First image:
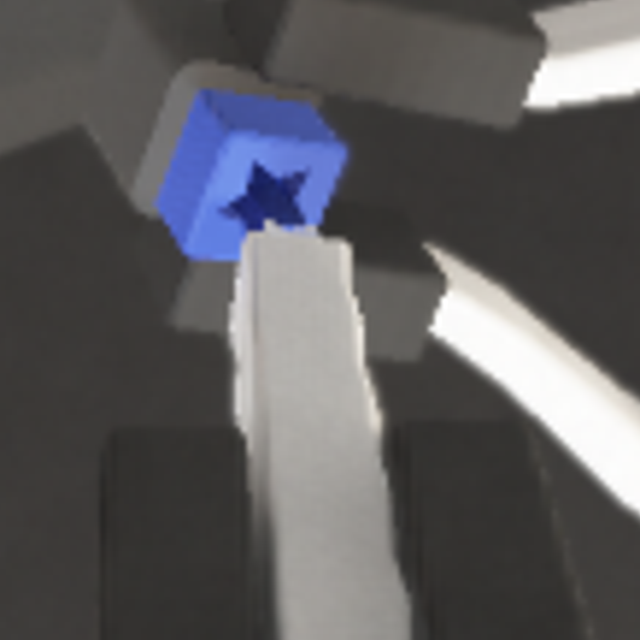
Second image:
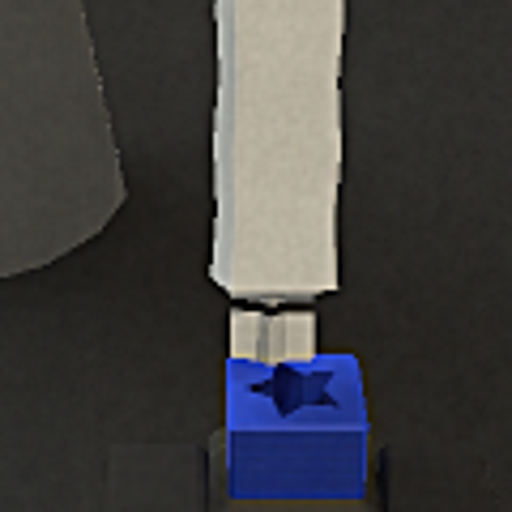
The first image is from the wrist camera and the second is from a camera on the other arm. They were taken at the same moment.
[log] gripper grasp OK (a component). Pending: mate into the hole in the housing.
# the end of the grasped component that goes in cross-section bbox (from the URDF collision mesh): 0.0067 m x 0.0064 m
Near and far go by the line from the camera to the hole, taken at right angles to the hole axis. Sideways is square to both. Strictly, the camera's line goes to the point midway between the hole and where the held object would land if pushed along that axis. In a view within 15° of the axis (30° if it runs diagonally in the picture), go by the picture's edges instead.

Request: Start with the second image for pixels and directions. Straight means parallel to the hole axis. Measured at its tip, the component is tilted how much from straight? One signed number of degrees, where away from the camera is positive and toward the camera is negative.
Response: -20.8°

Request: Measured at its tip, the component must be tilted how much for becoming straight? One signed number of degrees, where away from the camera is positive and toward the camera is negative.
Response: +20.8°

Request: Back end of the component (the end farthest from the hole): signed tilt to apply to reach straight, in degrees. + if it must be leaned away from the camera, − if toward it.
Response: -20.8°

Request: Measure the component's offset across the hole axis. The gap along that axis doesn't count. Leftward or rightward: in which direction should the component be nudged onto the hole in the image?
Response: Rightward

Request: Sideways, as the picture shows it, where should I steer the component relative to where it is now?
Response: Further right

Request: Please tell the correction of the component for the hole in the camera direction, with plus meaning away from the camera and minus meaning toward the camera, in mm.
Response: +1 mm
